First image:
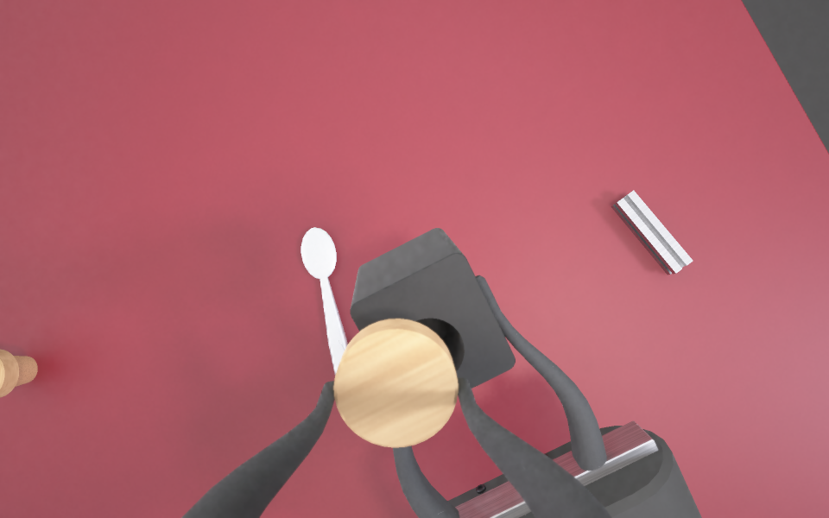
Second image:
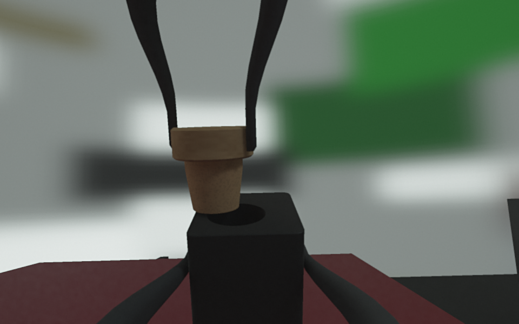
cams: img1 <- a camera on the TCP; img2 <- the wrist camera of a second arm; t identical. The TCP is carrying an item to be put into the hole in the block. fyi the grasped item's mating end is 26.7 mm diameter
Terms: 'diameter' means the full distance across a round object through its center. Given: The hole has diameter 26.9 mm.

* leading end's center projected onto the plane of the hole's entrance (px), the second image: (216,208)
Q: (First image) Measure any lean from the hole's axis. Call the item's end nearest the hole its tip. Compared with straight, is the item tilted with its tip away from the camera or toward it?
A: It's tilted with its tip away from the camera.
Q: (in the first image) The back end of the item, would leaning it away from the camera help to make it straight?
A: Yes
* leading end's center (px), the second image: (216,206)
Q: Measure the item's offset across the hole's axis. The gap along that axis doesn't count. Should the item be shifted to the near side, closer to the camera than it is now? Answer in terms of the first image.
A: No
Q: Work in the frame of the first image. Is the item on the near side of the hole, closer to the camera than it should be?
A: Yes
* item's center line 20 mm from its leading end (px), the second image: (214,165)
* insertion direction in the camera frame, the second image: [0.01, 0.98, 0.22]
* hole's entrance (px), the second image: (236,213)
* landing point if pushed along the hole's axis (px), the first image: (397,348)
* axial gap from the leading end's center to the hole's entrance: 1.0 mm
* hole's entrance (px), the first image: (429,351)
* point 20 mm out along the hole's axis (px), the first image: (435,374)
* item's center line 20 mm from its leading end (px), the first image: (396,368)
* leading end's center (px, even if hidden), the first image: (397,349)
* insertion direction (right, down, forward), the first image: [-0.07, -0.21, 0.98]
